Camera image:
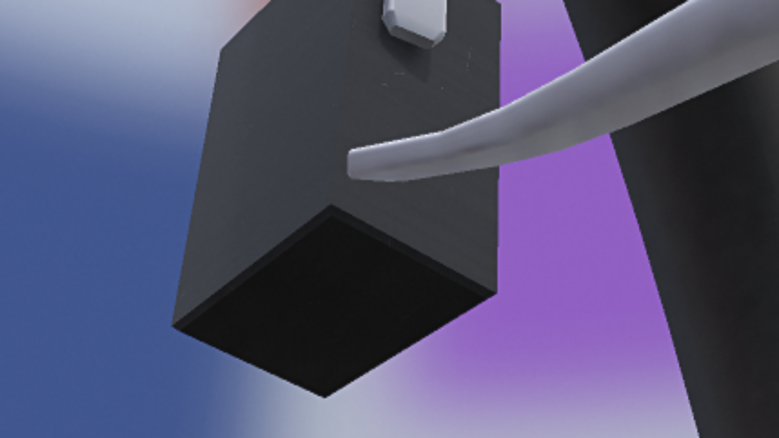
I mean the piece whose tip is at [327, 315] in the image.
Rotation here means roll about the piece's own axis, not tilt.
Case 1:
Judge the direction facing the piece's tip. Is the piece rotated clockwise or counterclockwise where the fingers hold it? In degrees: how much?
clockwise, 11°

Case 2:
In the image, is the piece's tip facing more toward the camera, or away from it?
toward

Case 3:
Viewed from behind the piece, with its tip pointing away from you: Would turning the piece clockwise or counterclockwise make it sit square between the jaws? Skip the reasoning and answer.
clockwise

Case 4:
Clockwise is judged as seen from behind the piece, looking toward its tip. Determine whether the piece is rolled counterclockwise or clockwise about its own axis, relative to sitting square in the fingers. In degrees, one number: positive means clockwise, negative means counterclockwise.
-11
